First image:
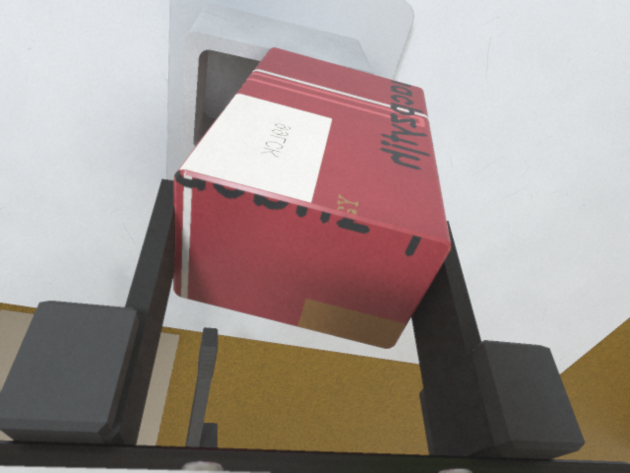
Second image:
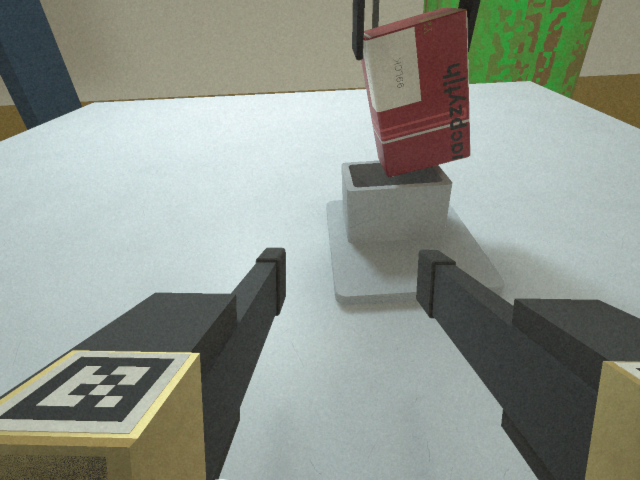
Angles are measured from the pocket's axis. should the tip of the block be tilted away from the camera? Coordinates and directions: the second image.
no

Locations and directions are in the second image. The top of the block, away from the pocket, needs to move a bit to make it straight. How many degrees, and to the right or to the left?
11° to the right

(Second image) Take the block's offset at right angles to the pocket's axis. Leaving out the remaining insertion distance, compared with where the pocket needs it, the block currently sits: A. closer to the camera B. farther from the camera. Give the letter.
B

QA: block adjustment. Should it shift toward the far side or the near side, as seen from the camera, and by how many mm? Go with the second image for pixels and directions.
Near side, 14 mm

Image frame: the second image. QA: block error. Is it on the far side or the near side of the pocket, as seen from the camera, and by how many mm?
Far side, 14 mm

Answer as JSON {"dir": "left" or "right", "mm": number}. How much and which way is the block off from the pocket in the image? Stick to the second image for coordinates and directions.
{"dir": "right", "mm": 19}

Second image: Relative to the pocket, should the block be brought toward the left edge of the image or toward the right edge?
It should be brought toward the left edge.

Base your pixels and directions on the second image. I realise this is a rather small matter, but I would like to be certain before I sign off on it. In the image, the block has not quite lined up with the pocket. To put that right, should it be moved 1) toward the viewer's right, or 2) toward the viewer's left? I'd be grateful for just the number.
2
